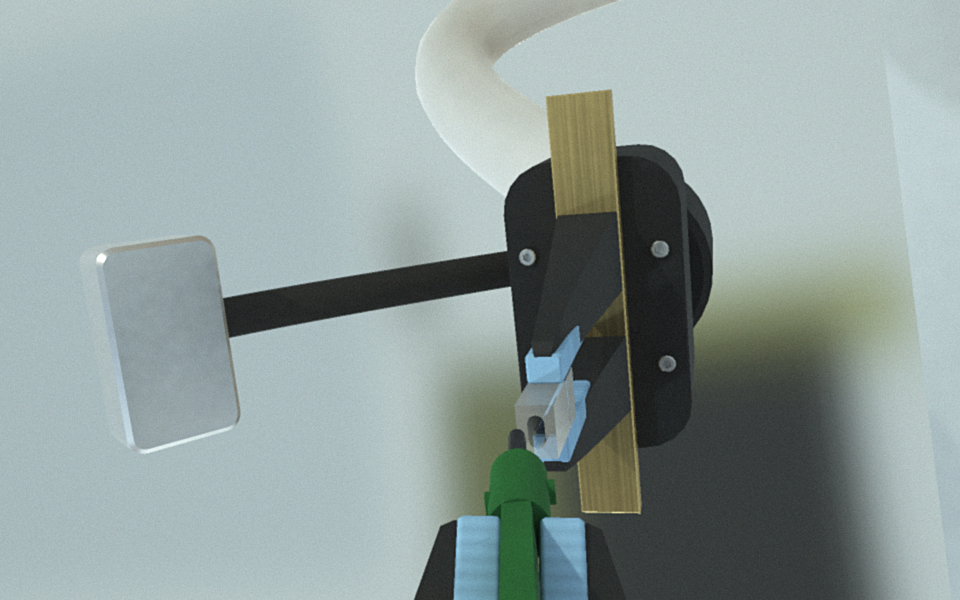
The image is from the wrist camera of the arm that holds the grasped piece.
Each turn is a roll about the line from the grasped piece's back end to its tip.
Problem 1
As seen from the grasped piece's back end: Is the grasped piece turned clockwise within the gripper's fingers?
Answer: no

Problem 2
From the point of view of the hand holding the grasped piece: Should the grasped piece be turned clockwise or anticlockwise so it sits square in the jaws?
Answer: clockwise
